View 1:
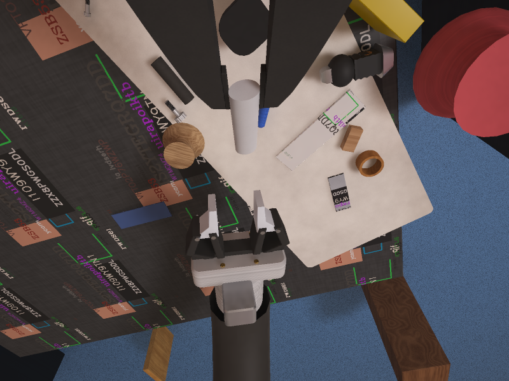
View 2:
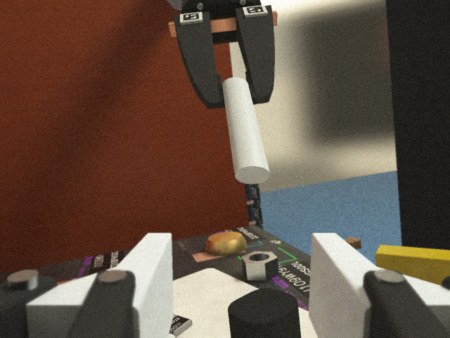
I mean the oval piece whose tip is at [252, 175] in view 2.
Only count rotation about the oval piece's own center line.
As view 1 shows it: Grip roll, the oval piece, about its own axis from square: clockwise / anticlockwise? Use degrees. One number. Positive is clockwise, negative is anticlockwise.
-14.3
